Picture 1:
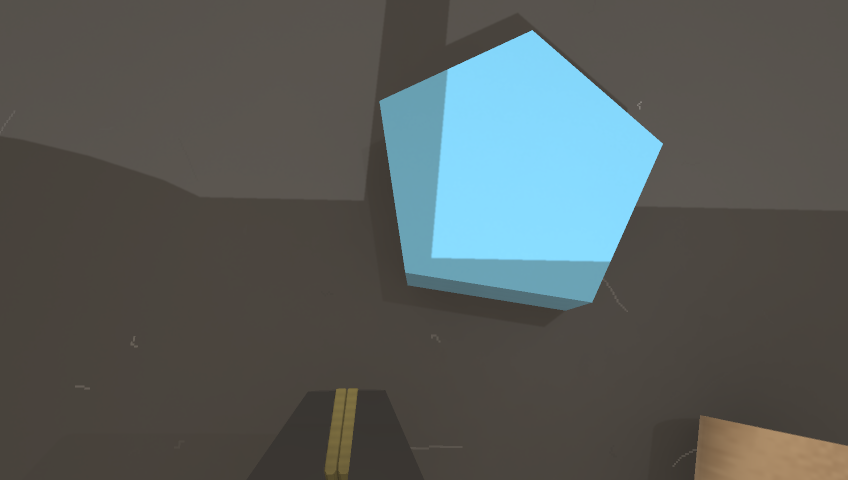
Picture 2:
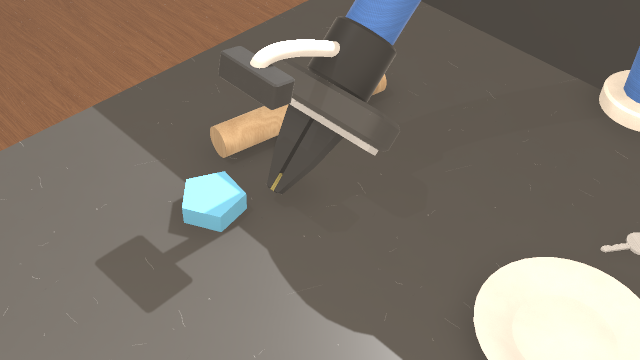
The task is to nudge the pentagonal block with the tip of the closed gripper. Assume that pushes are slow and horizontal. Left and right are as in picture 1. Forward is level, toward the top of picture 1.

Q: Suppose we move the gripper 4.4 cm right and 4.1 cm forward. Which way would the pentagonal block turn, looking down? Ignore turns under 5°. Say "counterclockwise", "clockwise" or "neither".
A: counterclockwise
